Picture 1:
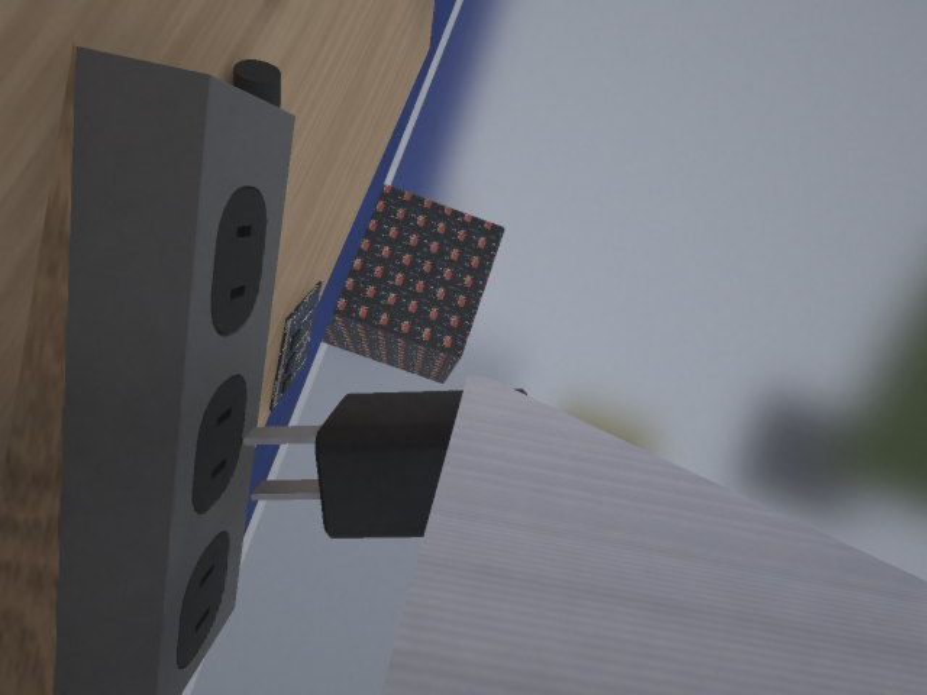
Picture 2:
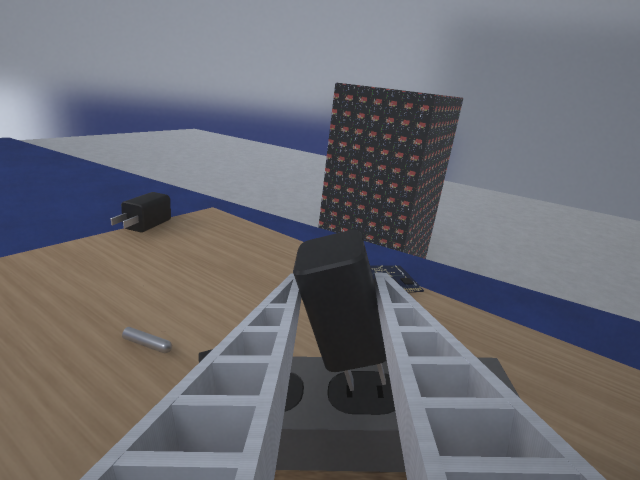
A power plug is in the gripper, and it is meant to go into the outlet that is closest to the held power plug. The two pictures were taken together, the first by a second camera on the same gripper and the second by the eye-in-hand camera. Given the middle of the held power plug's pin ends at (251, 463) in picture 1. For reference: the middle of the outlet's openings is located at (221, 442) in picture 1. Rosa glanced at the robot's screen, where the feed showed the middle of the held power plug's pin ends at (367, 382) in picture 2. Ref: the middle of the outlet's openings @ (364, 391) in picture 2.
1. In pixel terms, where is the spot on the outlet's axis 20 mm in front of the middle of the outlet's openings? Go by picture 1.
(309, 460)

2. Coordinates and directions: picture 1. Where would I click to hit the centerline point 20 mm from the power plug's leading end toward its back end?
(343, 461)

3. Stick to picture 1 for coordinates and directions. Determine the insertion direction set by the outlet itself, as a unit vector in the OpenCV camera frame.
[-0.98, -0.20, -0.01]

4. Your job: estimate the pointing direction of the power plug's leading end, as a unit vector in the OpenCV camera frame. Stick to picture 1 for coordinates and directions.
[-1.00, 0.03, 0.05]

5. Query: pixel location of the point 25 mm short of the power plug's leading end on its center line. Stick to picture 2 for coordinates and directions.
(352, 331)

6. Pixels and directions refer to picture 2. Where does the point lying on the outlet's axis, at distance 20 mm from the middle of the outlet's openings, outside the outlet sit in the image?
(365, 351)

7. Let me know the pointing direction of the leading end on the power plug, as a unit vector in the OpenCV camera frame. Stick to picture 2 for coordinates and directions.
[0.27, 0.89, 0.36]

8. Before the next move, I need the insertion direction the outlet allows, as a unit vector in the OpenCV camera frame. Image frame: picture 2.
[0.02, 0.93, 0.37]

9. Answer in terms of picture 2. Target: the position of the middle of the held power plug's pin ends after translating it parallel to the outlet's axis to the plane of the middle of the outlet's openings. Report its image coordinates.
(367, 400)

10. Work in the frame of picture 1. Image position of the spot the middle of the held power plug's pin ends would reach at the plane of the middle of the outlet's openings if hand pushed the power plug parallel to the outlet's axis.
(211, 455)

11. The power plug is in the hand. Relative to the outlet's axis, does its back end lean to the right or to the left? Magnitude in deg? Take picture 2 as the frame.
14 degrees left

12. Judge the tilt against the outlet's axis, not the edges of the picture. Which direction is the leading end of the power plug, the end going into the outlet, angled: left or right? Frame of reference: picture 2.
right

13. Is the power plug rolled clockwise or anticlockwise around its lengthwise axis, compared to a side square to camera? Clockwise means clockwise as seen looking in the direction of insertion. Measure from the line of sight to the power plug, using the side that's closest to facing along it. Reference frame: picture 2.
clockwise

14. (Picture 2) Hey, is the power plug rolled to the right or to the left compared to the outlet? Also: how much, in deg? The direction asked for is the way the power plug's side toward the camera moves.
0 degrees

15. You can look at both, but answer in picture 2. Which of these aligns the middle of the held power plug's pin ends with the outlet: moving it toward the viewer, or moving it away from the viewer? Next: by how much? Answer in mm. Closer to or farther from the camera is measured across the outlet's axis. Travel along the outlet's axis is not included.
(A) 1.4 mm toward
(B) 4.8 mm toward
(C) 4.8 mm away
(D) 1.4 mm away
C

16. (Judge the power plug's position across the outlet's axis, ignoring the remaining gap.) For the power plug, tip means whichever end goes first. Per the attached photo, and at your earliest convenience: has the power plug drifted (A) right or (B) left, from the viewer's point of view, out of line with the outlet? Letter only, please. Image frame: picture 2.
A

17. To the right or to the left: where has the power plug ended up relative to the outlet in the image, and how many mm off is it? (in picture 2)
To the right, 1.1 mm
